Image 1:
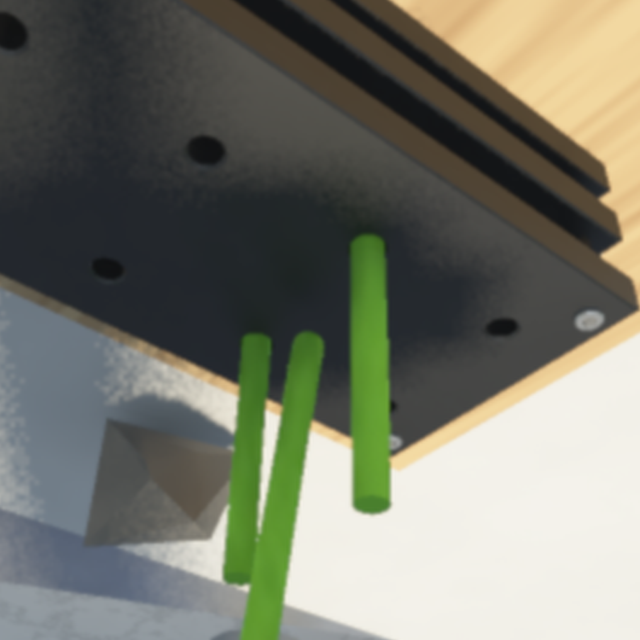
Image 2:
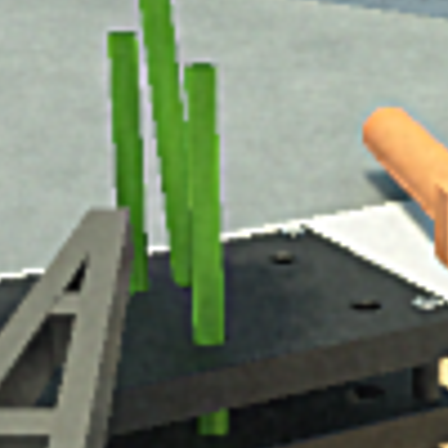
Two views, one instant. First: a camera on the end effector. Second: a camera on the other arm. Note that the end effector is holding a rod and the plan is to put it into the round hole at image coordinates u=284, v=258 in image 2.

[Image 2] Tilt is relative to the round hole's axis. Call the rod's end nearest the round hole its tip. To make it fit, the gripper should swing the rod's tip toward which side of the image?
Left
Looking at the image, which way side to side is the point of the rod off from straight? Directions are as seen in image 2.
Right
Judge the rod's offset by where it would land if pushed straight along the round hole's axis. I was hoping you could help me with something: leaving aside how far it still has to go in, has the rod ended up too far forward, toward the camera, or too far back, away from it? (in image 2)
forward
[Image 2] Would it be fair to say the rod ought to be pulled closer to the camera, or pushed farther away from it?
pushed
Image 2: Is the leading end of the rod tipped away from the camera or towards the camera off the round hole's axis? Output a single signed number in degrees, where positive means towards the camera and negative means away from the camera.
-4.3
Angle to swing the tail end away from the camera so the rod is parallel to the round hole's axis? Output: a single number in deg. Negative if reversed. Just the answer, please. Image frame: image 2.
4.3
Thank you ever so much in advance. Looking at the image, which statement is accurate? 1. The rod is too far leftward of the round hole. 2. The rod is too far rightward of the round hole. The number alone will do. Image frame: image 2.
1
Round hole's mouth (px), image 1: (502, 329)
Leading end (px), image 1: (309, 336)
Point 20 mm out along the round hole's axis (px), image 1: (515, 432)
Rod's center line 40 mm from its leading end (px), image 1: (272, 561)
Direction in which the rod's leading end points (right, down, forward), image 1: [0.17, -0.80, 0.58]
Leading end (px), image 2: (188, 286)
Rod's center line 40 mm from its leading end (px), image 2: (160, 45)
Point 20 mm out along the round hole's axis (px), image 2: (281, 148)
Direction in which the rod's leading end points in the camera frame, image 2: [0.06, 0.92, 0.40]
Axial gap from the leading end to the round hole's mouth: 0.004 m
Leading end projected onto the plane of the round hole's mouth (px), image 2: (189, 312)
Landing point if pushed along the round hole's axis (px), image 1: (310, 314)
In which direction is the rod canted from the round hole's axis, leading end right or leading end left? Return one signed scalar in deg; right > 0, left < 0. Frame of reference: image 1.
5.3
